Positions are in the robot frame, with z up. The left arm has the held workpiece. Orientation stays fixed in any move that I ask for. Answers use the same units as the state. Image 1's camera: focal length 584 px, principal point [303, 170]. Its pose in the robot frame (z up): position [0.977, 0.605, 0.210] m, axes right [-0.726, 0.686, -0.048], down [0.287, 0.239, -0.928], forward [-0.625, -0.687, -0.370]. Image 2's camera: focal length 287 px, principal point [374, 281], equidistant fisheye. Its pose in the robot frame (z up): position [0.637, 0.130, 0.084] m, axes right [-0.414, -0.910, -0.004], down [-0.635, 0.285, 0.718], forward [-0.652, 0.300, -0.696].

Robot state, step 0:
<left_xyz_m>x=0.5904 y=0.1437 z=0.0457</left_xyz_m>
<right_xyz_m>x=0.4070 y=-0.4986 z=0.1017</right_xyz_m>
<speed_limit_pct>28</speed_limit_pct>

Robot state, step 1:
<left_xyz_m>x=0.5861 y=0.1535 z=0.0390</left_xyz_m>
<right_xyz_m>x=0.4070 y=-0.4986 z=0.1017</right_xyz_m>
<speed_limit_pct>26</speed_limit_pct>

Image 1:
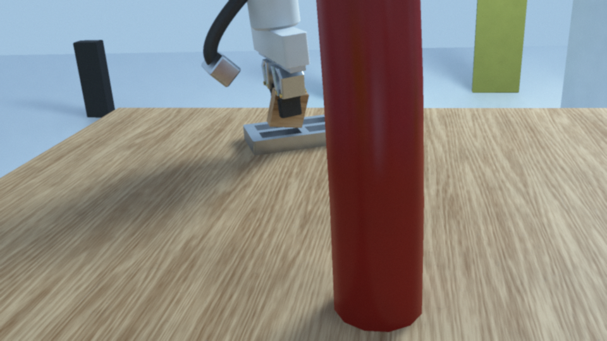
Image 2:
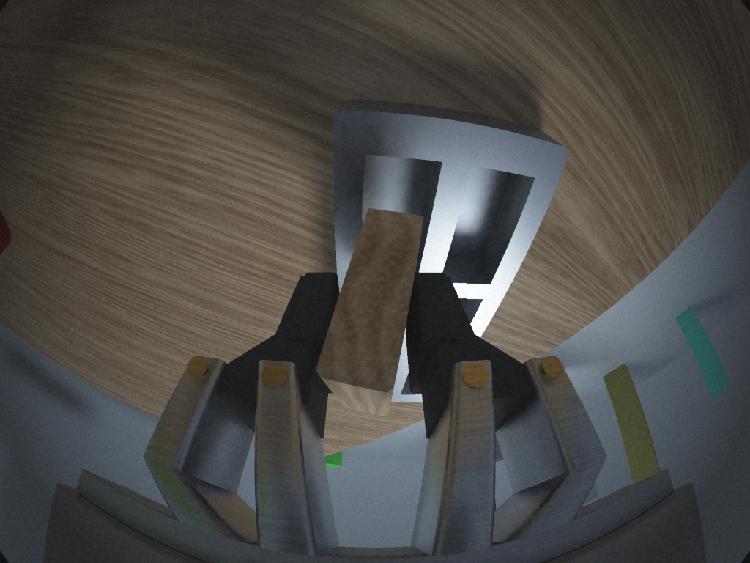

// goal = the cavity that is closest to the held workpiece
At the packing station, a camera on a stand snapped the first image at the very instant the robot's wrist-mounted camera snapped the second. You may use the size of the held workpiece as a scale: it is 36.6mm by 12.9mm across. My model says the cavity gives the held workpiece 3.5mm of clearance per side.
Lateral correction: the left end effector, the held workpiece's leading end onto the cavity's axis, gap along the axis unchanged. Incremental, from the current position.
x=0.0039 y=-0.0023 z=0.0000
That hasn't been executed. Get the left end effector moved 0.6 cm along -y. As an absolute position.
x=0.5861 y=0.1475 z=0.0390
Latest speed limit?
26%
